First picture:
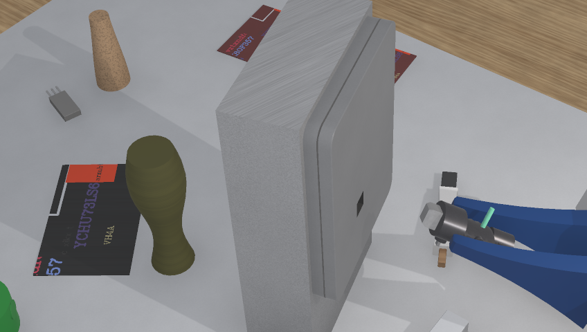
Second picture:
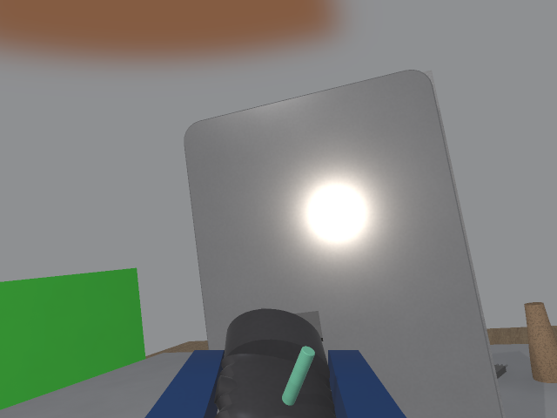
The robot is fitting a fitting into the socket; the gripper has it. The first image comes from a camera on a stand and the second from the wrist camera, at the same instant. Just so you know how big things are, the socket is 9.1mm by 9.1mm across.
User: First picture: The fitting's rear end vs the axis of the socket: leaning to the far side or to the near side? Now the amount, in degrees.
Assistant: far side, 28°
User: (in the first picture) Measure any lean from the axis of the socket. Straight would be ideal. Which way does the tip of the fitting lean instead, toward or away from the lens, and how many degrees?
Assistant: Toward the lens, 28°
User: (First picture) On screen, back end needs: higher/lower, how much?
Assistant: Higher, 6°
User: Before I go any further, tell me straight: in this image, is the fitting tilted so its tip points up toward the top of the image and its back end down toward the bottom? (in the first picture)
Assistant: Yes
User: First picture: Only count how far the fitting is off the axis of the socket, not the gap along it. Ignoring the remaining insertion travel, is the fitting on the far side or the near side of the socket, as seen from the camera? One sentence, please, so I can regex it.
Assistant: It is on the near side.
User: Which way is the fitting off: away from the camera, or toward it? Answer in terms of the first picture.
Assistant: toward
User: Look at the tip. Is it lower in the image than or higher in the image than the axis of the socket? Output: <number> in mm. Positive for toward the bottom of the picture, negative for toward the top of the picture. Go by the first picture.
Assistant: -3.3
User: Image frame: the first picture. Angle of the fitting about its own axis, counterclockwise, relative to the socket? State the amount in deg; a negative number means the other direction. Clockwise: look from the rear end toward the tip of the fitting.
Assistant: -30
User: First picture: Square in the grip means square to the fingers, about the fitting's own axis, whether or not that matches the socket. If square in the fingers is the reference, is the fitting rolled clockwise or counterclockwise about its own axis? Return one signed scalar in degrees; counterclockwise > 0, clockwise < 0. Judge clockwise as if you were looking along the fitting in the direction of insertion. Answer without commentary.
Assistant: -19
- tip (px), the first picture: (424, 213)
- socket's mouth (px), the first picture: (360, 204)
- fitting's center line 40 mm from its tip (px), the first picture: (503, 243)
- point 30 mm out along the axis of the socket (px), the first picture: (422, 220)
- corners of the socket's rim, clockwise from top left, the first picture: (363, 190), (363, 204), (356, 217), (356, 204)
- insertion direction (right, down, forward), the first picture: [-0.93, -0.23, 0.30]
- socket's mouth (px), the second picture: (306, 327)
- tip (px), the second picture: (273, 324)
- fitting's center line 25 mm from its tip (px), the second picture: (280, 405)
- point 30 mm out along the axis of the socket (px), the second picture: (283, 352)
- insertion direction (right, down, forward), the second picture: [0.24, 0.10, 0.97]
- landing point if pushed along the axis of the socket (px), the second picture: (299, 306)
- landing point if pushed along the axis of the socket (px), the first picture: (359, 196)
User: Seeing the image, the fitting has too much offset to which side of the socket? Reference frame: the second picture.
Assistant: The left
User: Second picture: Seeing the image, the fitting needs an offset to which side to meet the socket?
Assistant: The right
